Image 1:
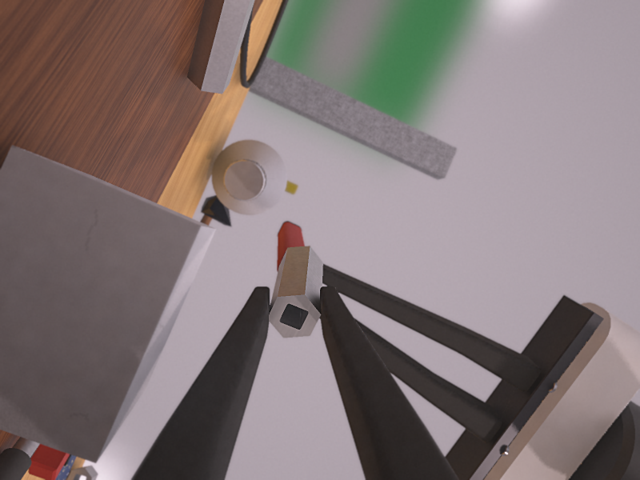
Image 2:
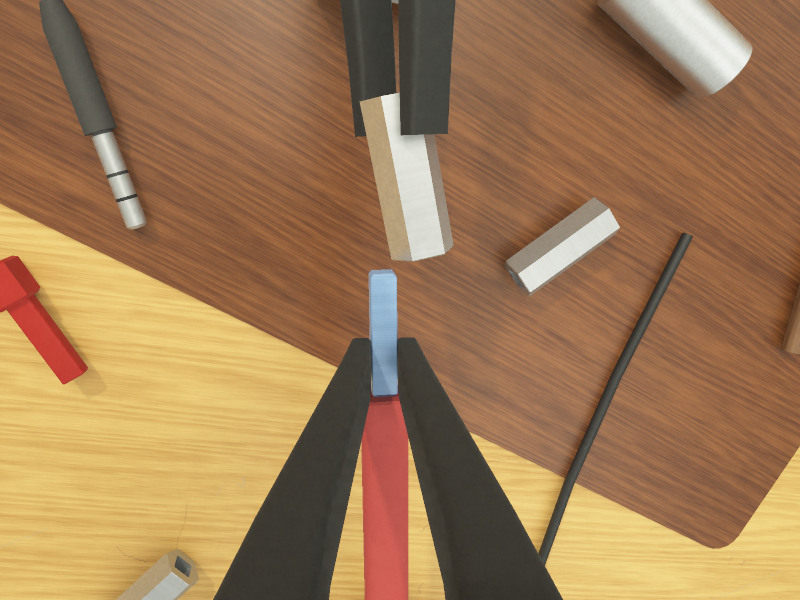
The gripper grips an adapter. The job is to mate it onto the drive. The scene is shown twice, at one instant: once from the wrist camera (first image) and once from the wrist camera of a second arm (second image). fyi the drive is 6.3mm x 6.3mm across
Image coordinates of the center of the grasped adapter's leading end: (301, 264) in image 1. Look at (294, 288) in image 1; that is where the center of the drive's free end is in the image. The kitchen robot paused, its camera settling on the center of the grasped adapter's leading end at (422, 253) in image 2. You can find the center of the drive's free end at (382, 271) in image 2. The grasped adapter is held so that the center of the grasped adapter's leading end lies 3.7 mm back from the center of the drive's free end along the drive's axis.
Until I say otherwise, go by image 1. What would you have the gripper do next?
Tilt the adapter's rear end 6° right and 9° towards the camera, pivoting on its leading end. Twist it 3° clockwise, as seen from its rear end. Move the adapter 3.4 mm left and 9.9 mm away from the camera. Then guide it straight on.
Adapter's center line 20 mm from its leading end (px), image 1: (297, 289)
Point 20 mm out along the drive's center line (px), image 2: (381, 187)
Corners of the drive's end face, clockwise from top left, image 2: (370, 269), (392, 269), (394, 273), (372, 274)
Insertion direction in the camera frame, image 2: [0.00, 0.97, 0.26]
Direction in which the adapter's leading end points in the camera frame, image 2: [0.19, 0.94, 0.27]
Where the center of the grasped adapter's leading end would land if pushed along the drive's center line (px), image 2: (422, 268)
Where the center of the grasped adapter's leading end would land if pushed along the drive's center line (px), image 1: (300, 261)

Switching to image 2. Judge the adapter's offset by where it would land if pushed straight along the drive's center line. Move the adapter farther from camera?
No
